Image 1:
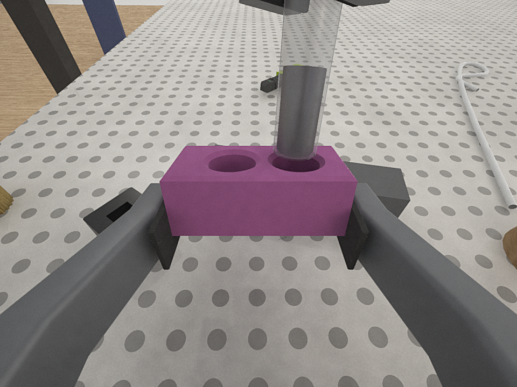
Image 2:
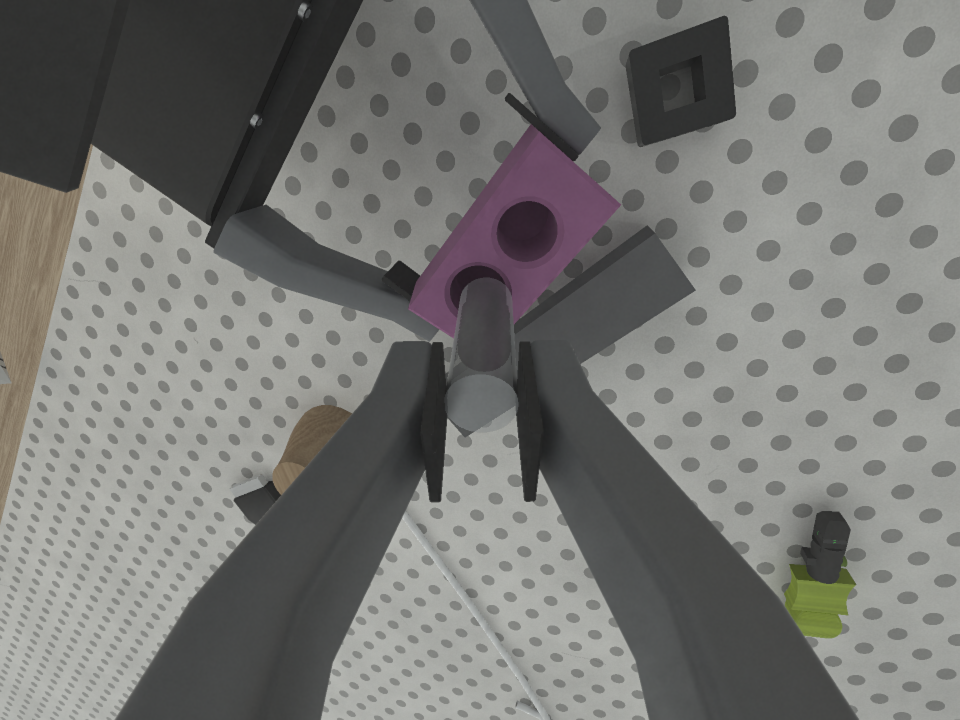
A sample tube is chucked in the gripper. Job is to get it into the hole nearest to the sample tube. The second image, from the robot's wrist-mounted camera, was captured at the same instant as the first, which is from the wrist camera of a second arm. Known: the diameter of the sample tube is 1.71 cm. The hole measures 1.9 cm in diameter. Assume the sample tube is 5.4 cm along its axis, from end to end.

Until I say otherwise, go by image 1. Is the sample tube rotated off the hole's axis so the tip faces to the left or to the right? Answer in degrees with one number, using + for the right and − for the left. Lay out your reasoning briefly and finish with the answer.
Tip at (294, 152)
30 mm back along its center line: (304, 69)
If it were straight, that would be at (300, 69)
The difference has a component of 3.8 px to the right
At about 3.02 px/mm, that's 3.8 / 3.02 = 1.3 mm
Its tail end leans asin(1.3 / 30) = 2° that way, so its tip points to the left
=> -2
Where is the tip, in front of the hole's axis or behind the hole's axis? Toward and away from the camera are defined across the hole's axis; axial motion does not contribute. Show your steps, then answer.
Image 1: tip at (294, 152), hole at (296, 159)
Image 2: tip at (486, 300), hole at (478, 294)
Let g be the gap along the axis, d the offset away from image 1's camera, and s the offset to the right in image 1
s ≈ -1.0 mm
In image 1 it looks 2.6 mm out along the axis: 0.92 g + 0.39 d = 2.6
In image 2 it looks 2.7 mm across the axis (right is positive): 0.7 d - 0.72 s = 2.7
Solving: g = 1.6 mm, d = 2.8 mm
=> Behind
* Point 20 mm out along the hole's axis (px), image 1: (300, 106)
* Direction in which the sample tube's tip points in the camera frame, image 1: [-0.04, 0.85, 0.53]
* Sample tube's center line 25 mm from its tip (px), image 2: (484, 339)
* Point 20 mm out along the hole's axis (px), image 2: (478, 322)
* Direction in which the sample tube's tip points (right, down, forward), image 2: [0.03, -0.55, 0.83]
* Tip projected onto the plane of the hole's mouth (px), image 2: (486, 298)
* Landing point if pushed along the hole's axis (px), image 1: (293, 156)
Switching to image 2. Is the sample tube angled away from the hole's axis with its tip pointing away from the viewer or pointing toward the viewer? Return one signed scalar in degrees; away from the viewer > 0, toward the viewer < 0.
-1
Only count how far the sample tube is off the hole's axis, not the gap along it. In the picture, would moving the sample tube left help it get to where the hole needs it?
Yes
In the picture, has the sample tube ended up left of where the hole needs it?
No
